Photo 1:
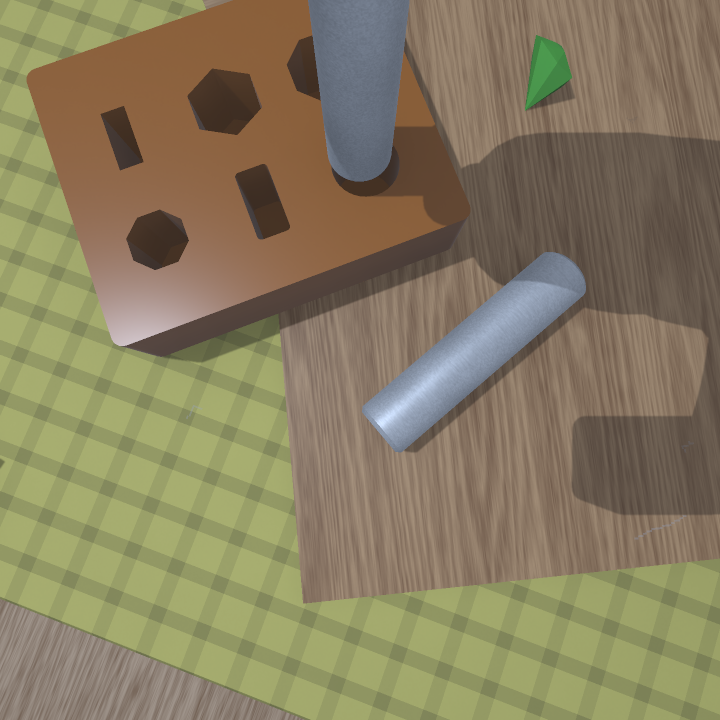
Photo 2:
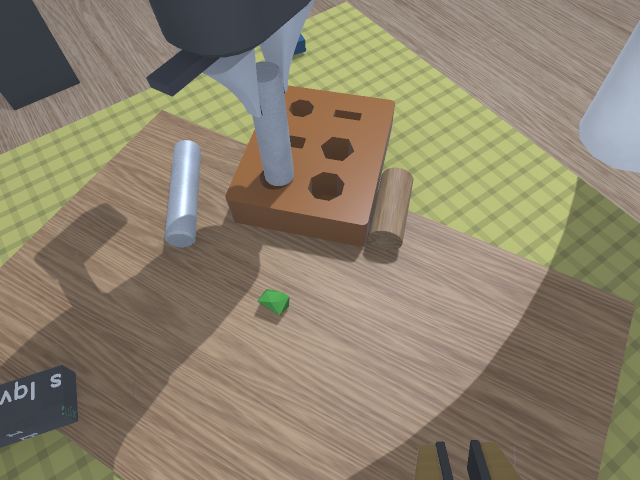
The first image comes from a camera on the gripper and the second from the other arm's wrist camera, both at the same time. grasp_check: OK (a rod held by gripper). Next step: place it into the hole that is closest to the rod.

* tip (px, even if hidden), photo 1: (359, 153)
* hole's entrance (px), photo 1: (365, 163)
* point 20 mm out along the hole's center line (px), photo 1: (366, 126)
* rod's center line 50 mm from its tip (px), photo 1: (358, 24)
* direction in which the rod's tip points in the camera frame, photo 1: [0.00, 0.11, 0.99]
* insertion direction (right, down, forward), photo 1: [0.00, 0.11, 0.99]
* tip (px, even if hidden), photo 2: (279, 175)
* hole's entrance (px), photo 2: (275, 177)
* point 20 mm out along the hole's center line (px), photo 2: (271, 158)
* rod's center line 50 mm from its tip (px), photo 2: (271, 123)
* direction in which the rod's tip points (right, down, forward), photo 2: [0.03, 0.53, 0.85]
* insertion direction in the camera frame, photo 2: [0.03, 0.53, 0.85]
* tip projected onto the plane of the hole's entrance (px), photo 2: (279, 177)
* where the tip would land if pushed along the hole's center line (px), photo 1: (359, 155)
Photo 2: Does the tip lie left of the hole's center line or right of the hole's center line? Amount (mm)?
right, 3.3 mm
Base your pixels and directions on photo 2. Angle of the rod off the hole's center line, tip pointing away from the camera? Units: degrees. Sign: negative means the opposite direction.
0
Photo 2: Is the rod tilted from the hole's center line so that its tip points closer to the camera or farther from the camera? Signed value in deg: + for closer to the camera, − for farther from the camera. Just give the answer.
0
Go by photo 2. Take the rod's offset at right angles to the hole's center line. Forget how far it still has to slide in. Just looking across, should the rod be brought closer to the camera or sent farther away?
farther away
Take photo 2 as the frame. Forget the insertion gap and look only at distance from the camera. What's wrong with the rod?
Too close to the camera.
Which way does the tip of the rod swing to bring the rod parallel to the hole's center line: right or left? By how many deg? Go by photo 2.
0 deg
